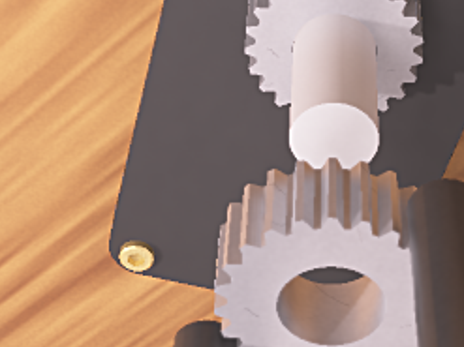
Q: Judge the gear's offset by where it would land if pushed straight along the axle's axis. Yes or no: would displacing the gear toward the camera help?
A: No
